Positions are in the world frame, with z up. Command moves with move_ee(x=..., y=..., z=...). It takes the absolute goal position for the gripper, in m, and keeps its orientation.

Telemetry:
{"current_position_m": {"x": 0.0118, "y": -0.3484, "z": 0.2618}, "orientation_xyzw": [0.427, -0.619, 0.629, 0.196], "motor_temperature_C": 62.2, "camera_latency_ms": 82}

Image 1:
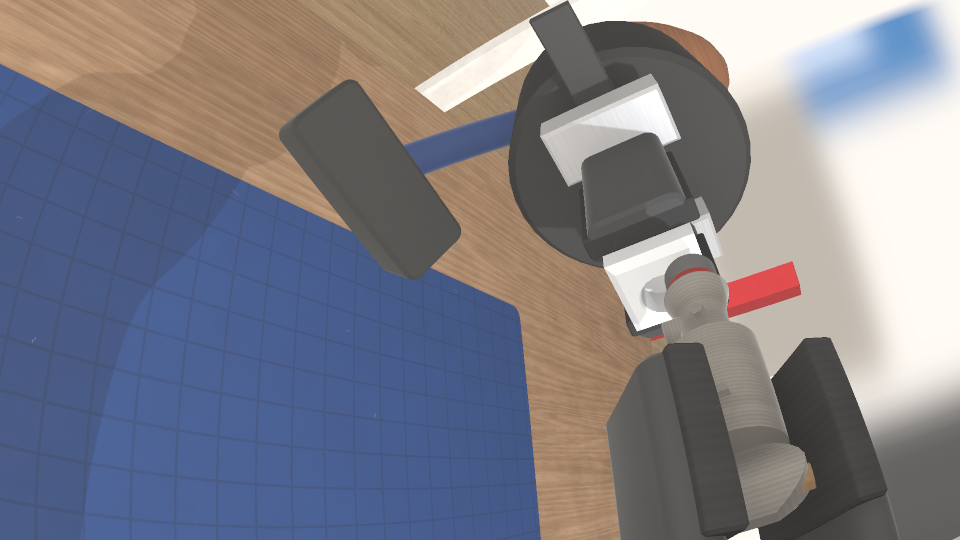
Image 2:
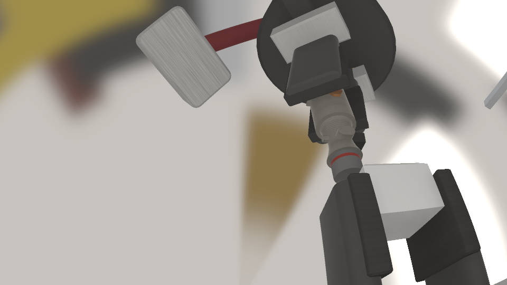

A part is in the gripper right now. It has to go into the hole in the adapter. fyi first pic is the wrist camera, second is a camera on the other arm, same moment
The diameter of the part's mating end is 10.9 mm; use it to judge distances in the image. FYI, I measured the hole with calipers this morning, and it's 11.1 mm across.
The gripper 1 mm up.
move_ee(x=0.0118, y=-0.3484, z=0.2628)
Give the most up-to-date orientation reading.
[0.427, -0.619, 0.629, 0.196]
